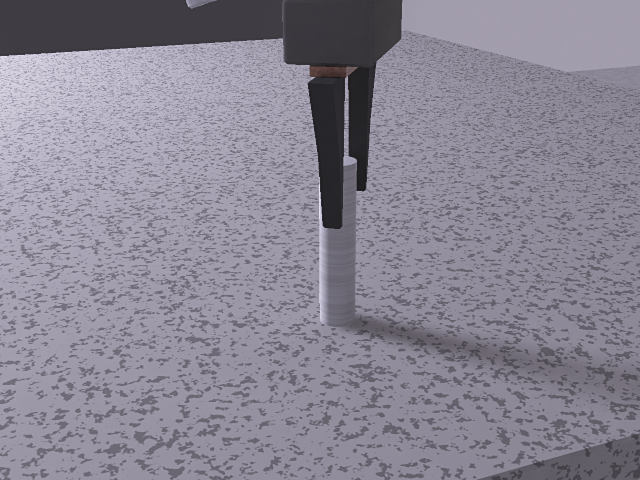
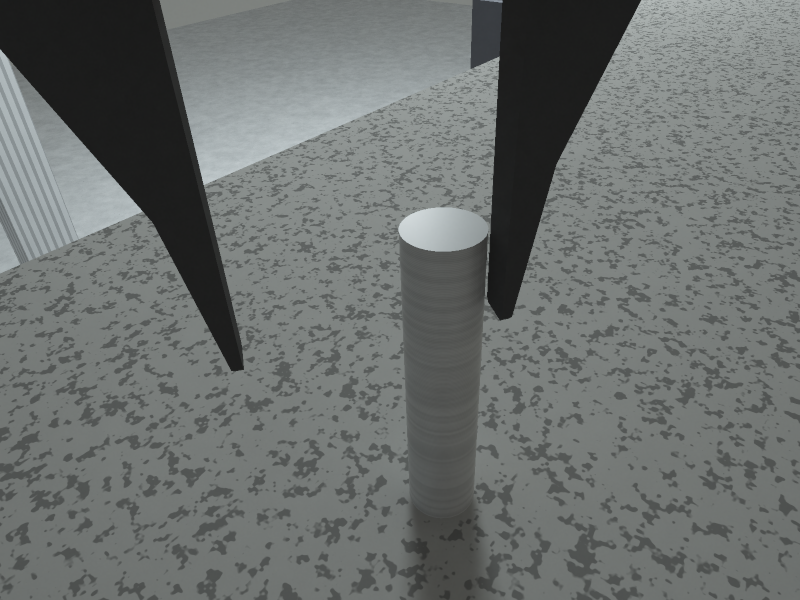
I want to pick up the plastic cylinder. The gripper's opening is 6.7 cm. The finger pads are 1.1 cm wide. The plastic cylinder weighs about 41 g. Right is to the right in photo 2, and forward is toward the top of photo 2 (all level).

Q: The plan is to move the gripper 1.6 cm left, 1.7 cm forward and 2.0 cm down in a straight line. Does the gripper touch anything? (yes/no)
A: yes
